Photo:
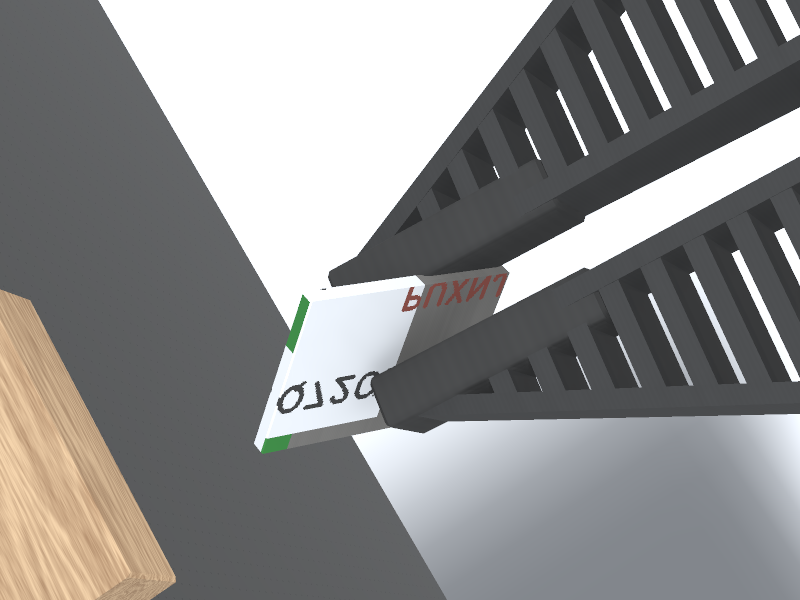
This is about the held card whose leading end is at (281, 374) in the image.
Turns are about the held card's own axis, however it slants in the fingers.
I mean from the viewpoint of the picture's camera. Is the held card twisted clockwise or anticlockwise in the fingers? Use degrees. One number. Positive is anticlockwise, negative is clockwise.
27
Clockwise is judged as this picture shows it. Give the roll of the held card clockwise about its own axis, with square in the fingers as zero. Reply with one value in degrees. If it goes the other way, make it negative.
-27
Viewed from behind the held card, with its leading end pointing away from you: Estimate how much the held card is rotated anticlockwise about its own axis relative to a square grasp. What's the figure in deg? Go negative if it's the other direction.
-27
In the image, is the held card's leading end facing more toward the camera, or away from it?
Toward
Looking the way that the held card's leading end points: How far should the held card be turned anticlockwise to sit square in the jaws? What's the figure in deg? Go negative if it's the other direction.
27
